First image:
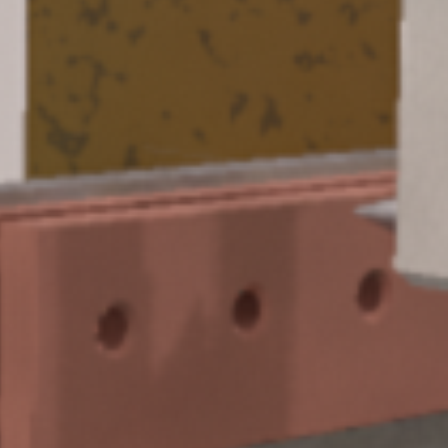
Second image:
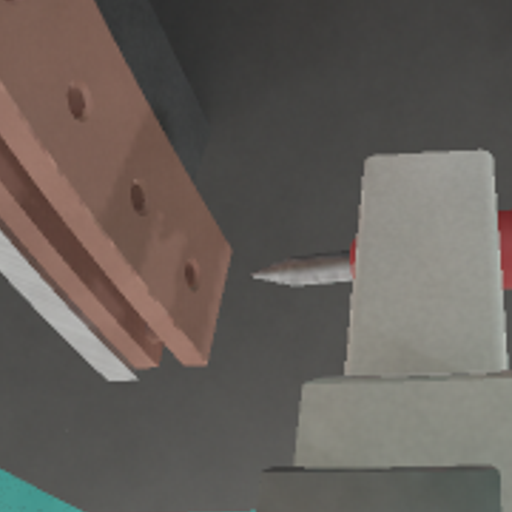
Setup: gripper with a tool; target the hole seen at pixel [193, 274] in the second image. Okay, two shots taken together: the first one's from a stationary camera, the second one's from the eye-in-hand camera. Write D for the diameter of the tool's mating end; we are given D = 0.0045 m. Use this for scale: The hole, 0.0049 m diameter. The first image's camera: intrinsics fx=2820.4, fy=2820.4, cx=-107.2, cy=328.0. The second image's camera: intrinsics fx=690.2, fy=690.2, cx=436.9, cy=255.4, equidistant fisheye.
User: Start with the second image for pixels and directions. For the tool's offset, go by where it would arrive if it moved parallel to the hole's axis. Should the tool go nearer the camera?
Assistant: No

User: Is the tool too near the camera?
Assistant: Yes

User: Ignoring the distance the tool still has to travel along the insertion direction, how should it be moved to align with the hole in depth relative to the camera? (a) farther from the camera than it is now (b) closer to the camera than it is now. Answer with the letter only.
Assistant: a

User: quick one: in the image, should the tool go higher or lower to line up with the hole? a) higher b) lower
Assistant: a

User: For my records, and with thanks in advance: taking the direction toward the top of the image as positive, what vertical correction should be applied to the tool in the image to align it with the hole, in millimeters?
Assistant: +1.2 mm

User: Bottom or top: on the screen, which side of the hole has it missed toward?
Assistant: bottom
